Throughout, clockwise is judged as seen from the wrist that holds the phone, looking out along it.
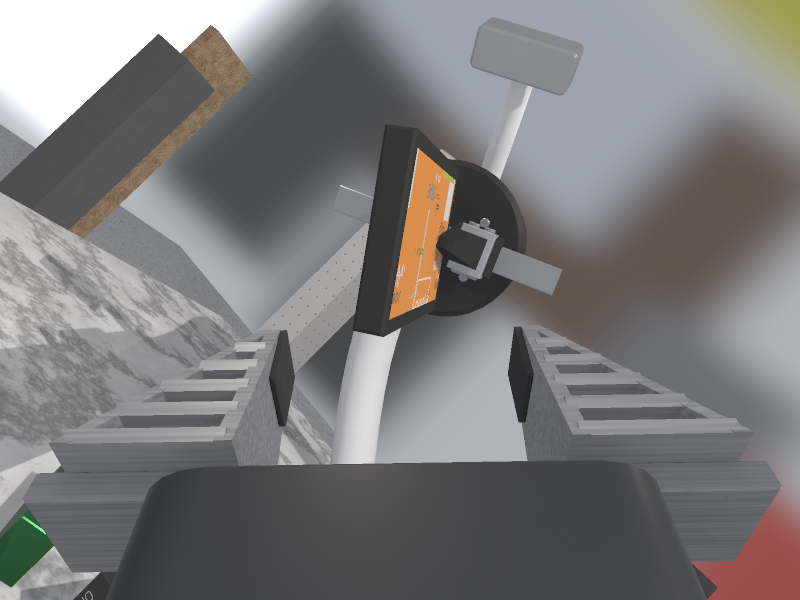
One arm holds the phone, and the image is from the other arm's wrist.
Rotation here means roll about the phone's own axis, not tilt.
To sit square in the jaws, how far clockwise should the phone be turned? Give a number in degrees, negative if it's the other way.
-11.3
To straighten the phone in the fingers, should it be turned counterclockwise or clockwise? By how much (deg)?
Counterclockwise, 11.3 degrees
